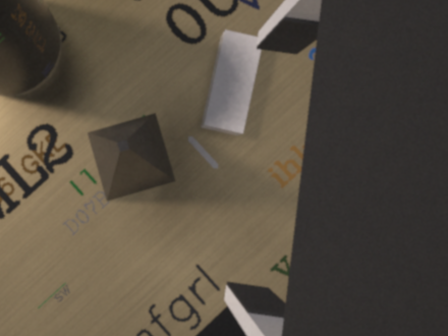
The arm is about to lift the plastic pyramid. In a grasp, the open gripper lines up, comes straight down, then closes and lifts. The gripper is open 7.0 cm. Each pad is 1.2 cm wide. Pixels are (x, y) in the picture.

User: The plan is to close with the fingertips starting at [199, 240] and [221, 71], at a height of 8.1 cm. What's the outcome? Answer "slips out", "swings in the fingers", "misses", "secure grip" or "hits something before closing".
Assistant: misses
